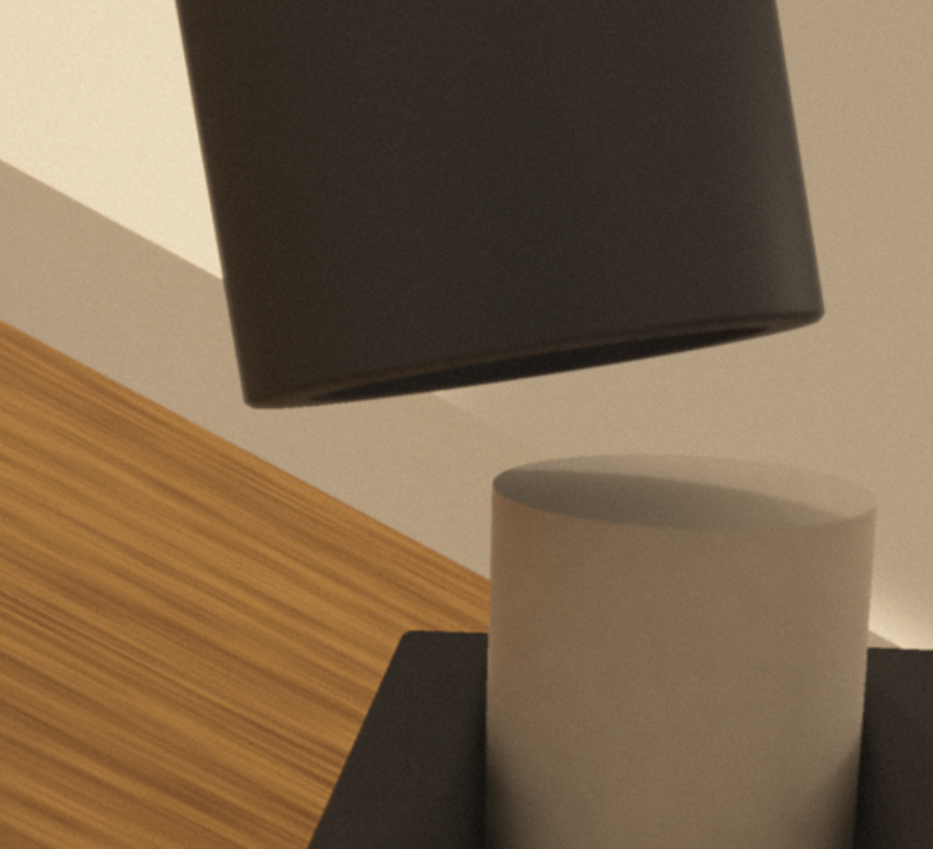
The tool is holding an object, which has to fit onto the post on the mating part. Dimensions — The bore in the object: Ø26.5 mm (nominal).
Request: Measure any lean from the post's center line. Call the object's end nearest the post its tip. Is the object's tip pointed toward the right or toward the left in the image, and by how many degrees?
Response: Toward the right, 11°
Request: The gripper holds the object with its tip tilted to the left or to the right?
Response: The tip is tilted to the right.
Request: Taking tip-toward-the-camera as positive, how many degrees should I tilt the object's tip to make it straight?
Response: -7 degrees
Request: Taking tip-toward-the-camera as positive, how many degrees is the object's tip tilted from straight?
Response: 7 degrees
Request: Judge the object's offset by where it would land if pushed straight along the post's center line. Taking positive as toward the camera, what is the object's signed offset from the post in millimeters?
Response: +8 mm
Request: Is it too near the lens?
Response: Yes
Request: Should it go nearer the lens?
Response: No
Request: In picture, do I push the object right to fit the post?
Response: Yes
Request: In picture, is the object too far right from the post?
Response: No
